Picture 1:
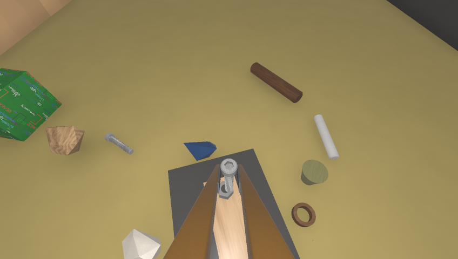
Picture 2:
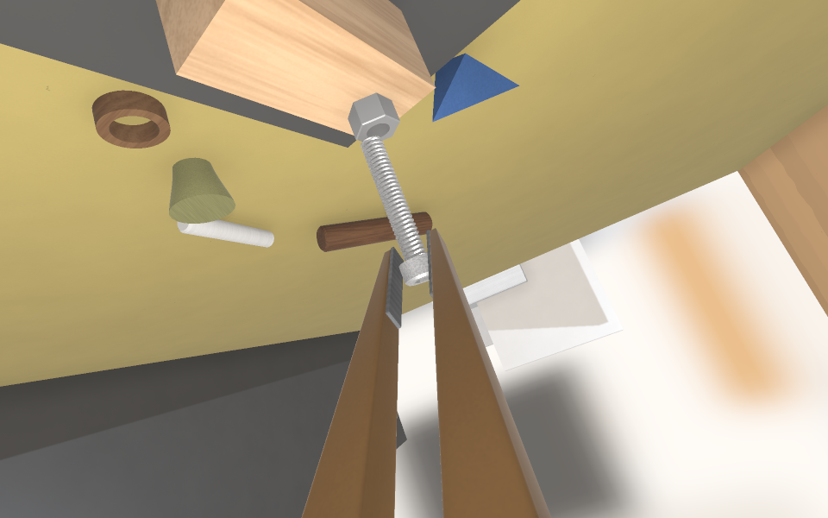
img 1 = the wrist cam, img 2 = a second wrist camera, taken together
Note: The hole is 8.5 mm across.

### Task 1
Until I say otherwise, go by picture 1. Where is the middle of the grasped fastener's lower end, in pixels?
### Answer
(228, 188)

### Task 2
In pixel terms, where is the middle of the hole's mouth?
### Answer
(225, 188)

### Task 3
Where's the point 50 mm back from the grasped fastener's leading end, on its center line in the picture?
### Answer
(228, 166)

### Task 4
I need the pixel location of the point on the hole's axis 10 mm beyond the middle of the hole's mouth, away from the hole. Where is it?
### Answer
(225, 185)

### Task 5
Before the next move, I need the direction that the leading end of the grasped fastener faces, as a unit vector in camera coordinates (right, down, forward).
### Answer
[0.00, 0.59, 0.81]

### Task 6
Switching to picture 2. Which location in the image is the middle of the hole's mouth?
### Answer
(378, 131)

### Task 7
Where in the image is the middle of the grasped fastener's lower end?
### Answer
(371, 142)

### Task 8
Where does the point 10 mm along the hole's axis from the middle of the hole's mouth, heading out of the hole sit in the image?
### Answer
(388, 155)

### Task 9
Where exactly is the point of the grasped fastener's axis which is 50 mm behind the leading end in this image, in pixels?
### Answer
(422, 274)

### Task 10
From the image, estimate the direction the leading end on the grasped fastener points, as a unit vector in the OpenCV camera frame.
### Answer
[-0.35, -0.91, 0.22]

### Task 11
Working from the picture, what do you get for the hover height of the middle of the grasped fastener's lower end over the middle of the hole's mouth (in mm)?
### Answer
2.7 mm

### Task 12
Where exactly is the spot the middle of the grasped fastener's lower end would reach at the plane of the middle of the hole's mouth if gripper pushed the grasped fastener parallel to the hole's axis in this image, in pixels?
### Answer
(368, 135)

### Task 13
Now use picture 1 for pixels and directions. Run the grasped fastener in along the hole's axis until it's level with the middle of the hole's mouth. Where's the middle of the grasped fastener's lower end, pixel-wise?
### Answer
(228, 189)
